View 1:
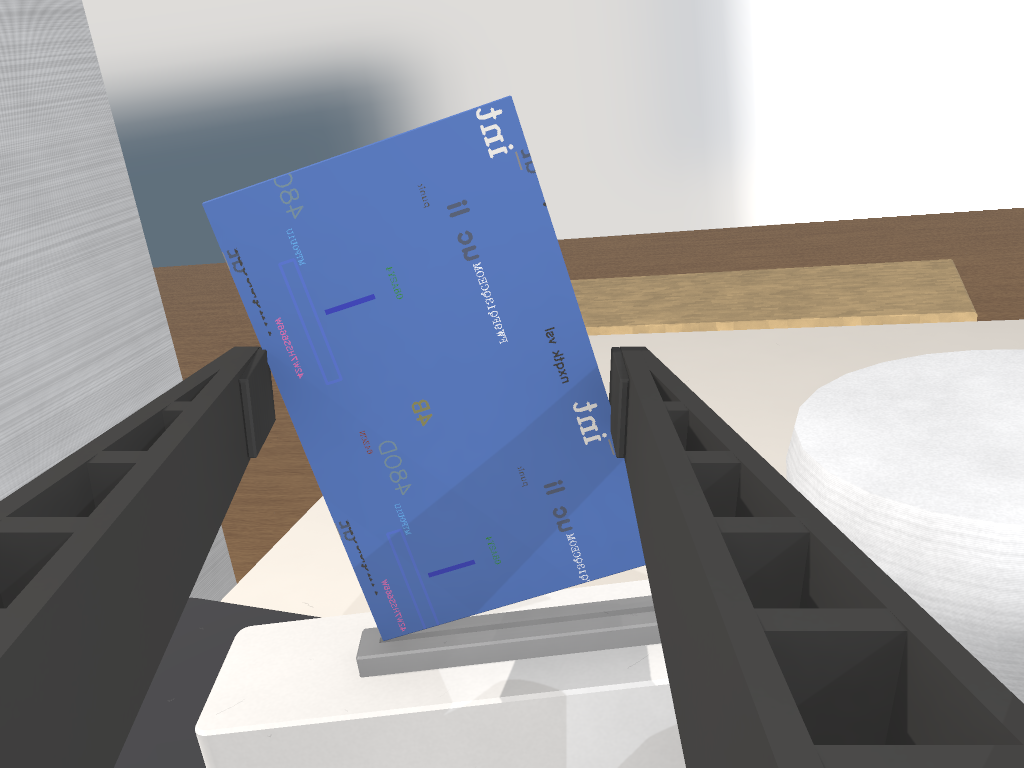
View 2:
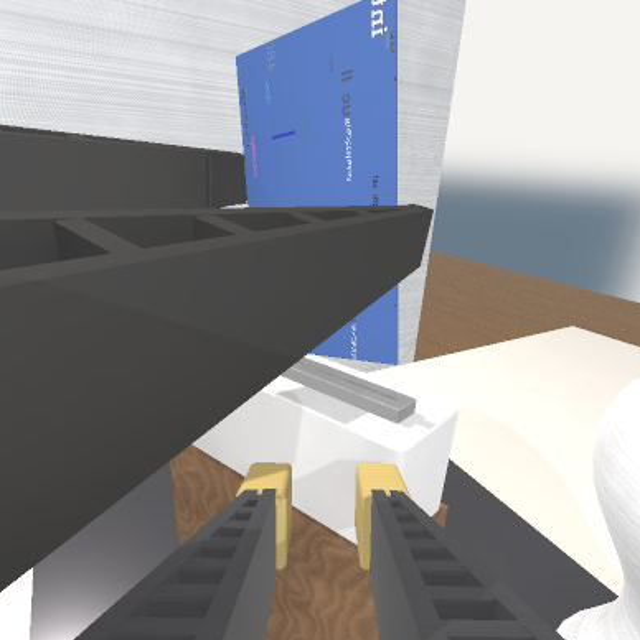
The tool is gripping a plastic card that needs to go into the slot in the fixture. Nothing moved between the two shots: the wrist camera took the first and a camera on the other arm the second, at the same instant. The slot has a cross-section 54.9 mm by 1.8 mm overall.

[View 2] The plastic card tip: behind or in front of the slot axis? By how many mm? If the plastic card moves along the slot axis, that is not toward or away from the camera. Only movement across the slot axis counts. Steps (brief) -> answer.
View 2: tip at [321, 355], slot at [321, 370]
View 1: tip at [519, 601], slot at [523, 623]
Let g be the gap along the axis, d the offset away from view 2's camera, and s the offset to the right in view 2
s ≈ -0.3 mm
In view 2 it looks 4.7 mm out along the axis: 0.92 g + 0.4 d = 4.7
In view 1 it looks 0.0 mm across the axis (right is positive): -0.57 d + 0.82 s = 0.0
Solving: g = 5.3 mm, d = -0.4 mm
Answer: in front, 0.4 mm
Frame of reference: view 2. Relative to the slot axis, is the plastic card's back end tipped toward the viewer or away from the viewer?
away
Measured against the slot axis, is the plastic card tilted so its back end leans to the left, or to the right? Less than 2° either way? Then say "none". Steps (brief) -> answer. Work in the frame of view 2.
Tip at [321, 355]
50 mm back along its center line: [312, 178]
If it were straight, that would be at [331, 176]
The difference has a component of 18.7 px to the left
At about 3.74 px/mm, that's 18.7 / 3.74 = 5.0 mm
Its back end leans asin(5.0 / 50) = 6° that way, so its tip points to the right
Answer: left
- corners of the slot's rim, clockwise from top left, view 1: [383, 637], [665, 604], [666, 609], [382, 642]
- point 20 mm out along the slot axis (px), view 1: [509, 530]
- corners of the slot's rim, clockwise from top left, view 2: [259, 348], [263, 347], [396, 397], [392, 399]
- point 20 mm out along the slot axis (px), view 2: [324, 308]
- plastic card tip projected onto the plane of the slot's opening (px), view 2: [320, 371]
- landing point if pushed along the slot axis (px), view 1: [523, 624]
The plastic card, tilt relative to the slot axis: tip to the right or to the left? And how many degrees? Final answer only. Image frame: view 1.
right, 11°
